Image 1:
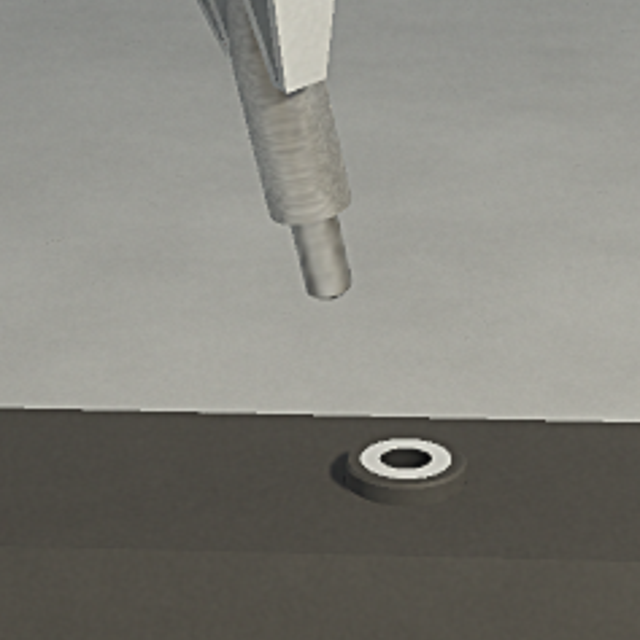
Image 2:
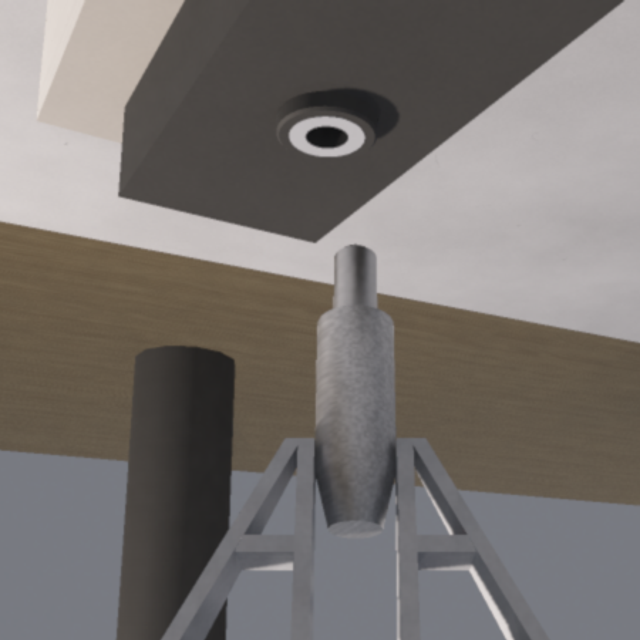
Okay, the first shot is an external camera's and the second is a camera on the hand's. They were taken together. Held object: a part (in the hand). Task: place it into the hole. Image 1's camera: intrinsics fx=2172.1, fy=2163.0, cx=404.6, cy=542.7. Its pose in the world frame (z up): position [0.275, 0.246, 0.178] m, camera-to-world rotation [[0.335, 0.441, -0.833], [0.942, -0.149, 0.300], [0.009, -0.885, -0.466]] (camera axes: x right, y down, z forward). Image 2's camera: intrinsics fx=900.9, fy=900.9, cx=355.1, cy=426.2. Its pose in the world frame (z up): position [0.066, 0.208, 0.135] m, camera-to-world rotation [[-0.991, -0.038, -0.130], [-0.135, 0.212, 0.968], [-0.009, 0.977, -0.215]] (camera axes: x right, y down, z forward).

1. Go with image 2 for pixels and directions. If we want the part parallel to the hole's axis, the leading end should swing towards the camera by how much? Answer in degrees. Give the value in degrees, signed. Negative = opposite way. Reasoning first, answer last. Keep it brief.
If it were straight, the part would be seen about 67° from end-on
It's seen about 54° from end-on
Its rear end leans 67 - 54 = 13° towards the camera, so its leading end points away from the camera
So: 13

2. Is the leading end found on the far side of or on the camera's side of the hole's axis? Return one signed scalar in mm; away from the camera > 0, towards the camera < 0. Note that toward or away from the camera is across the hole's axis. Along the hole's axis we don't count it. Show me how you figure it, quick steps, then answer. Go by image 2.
Image 2: leading end at [355, 253], hole at [327, 137]
Image 1: leading end at [331, 292], hole at [405, 458]
Let g be the gap along the axis, d the offset away from image 2's camera, and s the offset to the right in image 2
s ≈ 4.1 mm
In image 2 it looks 14.2 mm out along the axis: 0.86 g + 0.5 d - 0.01 s = 14.2
In image 1 it looks -8.8 mm across the axis (right is positive): 0.9 d - 0.44 s = -8.8
Solving: g = 21.1 mm, d = -7.8 mm
So: -7.8

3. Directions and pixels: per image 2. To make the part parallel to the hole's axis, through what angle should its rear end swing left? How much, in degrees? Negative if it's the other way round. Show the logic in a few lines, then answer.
Leading end at [355, 253]
30 mm back along its center line: [355, 466]
If it were straight, that would be at [353, 481]
The difference has a component of 1.0 px right
At about 8.38 px/mm, that's 1.0 / 8.38 = 0.1 mm
Its rear end leans asin(0.1 / 30) = 0° that way
So: 0
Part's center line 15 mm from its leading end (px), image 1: [303, 173]
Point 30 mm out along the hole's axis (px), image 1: [408, 219]
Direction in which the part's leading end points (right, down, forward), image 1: [0.19, 0.82, 0.54]
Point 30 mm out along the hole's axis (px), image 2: [323, 337]
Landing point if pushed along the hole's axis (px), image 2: [356, 107]
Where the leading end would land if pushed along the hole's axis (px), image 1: [332, 457]
